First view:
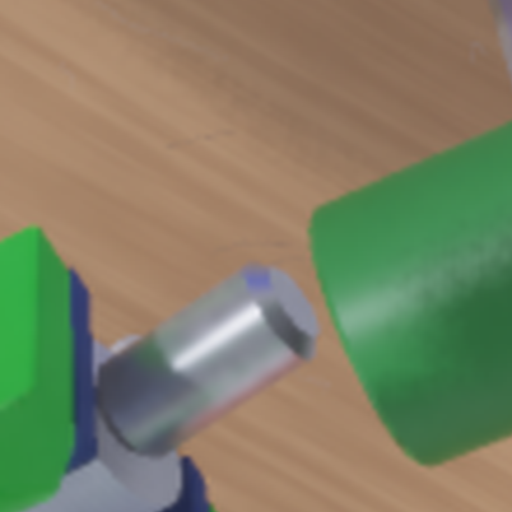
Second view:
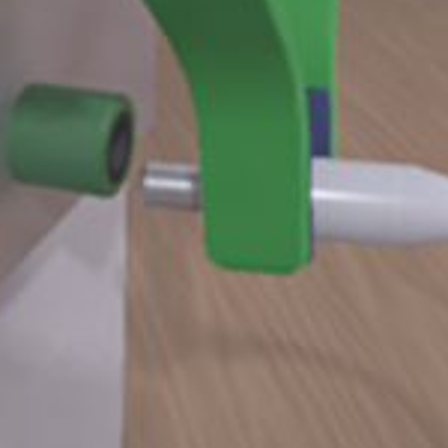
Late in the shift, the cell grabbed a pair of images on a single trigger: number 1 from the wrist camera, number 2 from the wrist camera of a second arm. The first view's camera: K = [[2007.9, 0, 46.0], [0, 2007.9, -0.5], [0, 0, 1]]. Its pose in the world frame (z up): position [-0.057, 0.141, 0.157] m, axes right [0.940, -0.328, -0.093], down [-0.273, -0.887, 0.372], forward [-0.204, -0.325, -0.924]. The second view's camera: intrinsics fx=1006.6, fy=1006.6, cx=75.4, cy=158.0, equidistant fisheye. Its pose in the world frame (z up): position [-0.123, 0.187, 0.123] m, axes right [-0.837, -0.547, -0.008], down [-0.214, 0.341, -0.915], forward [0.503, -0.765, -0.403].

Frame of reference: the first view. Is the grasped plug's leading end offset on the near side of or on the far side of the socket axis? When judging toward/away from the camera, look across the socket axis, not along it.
Far side
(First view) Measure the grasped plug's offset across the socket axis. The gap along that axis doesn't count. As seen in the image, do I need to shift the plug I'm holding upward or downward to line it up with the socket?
downward
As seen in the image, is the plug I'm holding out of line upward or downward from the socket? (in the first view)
upward
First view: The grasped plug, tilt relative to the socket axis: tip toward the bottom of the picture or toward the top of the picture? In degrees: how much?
Up, 10°
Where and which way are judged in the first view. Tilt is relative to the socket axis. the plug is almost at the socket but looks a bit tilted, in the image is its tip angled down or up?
its tip is angled up.
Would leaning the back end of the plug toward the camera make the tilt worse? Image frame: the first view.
No
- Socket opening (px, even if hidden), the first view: [367, 338]
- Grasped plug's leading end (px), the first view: [294, 301]
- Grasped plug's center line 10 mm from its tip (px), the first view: [135, 408]
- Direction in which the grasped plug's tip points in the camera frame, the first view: [0.75, -0.58, -0.32]
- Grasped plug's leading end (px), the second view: [140, 184]
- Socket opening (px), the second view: [119, 147]
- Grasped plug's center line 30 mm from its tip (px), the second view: [390, 205]
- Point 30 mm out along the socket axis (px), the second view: [368, 186]
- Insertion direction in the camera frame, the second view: [-0.92, -0.15, 0.36]
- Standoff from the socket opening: 3.1 mm
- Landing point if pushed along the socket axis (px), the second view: [115, 180]
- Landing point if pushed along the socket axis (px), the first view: [352, 276]
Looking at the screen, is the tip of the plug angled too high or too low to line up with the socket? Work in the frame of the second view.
Too low
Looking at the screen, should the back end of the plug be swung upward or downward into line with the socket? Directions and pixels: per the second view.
downward
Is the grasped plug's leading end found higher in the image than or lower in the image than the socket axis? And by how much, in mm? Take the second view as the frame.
Lower, 4.0 mm
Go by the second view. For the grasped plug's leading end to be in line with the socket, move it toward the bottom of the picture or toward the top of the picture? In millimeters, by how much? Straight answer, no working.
Up, 4.0 mm
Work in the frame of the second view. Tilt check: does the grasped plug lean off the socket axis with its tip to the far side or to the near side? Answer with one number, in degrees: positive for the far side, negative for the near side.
-11
